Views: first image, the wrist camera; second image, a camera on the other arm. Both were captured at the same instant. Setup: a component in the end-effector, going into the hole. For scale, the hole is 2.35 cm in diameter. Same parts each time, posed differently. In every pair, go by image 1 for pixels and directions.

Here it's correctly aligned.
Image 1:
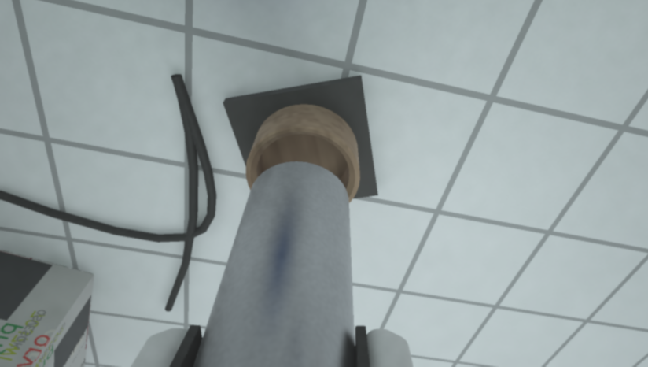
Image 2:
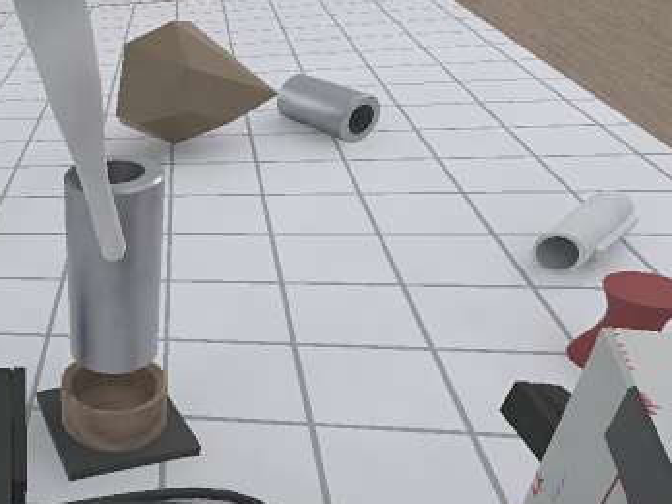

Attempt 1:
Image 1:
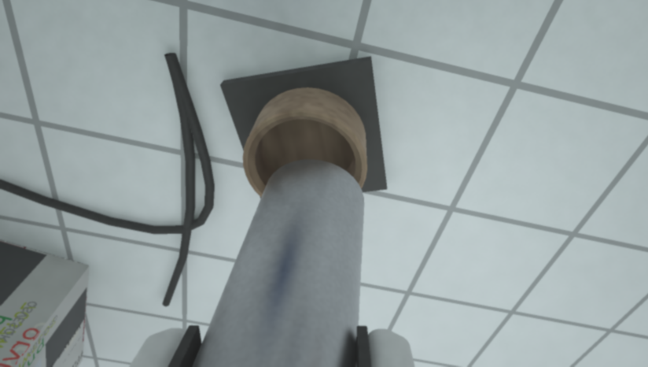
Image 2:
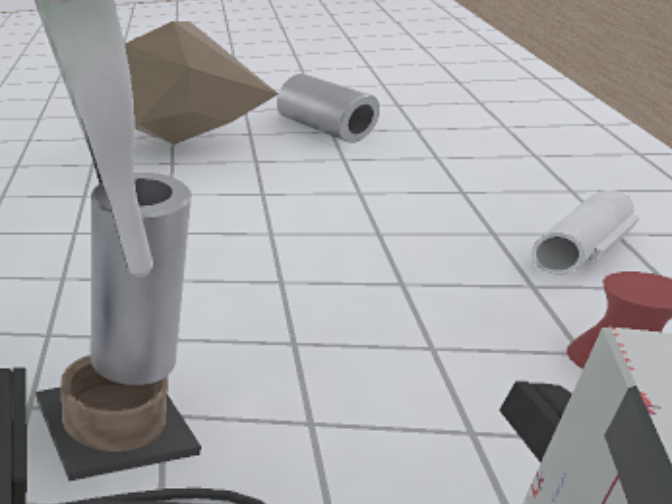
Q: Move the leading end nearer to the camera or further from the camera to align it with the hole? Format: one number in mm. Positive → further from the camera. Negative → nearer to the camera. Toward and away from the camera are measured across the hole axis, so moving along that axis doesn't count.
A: -5
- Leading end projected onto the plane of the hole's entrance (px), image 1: (316, 188)

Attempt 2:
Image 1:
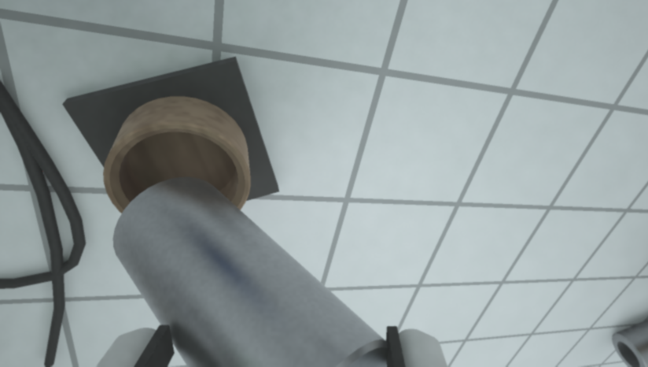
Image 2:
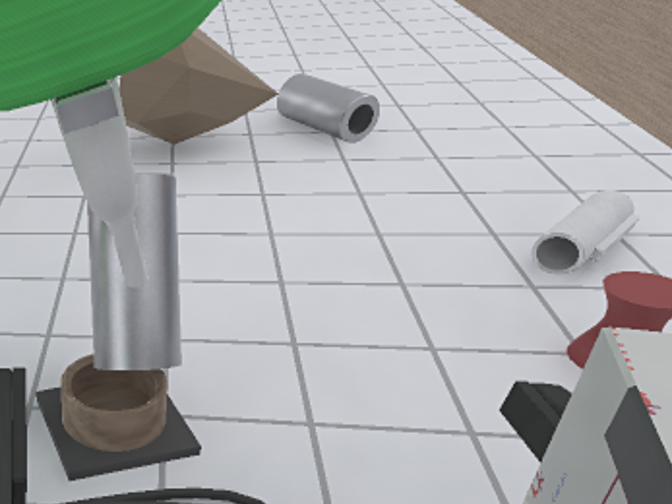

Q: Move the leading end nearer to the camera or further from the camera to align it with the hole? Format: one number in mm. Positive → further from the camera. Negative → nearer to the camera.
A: -6
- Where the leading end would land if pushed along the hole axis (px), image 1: (176, 209)

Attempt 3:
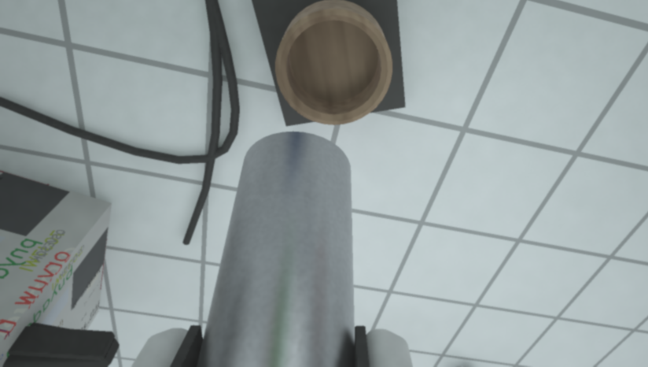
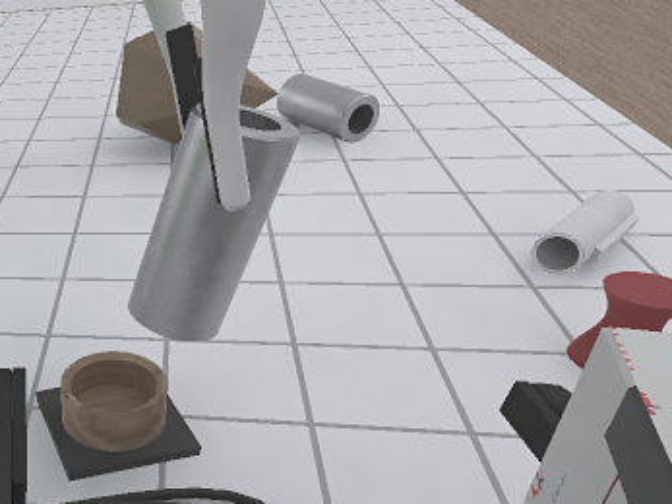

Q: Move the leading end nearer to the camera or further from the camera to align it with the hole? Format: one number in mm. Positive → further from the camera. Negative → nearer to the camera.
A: -14
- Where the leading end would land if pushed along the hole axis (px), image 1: (305, 122)
